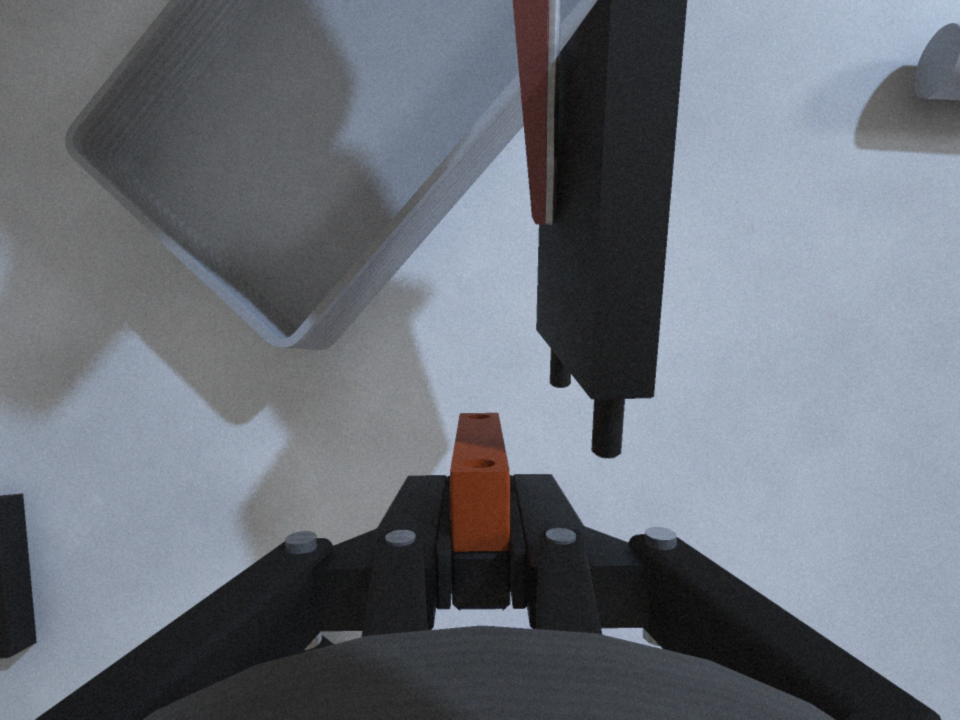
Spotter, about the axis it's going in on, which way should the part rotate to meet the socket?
Clockwise
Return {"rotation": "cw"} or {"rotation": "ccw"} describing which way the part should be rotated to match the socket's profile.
{"rotation": "cw"}
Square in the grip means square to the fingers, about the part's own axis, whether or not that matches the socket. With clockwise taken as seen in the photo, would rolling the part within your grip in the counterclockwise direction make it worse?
Yes
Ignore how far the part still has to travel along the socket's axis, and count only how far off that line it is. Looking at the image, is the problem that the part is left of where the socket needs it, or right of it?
It's right of it.
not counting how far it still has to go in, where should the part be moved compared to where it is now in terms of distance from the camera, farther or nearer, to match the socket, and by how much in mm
nearer, 5.0 mm
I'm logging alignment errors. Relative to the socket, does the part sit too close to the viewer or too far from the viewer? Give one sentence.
It sits too far from the viewer.
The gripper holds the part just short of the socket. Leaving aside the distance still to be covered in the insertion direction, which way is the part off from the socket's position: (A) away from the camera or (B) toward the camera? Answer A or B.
A
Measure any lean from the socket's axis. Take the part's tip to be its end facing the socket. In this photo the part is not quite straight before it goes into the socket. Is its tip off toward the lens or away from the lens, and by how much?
Away from the lens, 9°
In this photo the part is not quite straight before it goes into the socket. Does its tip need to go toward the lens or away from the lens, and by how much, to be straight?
Toward the lens, 9°
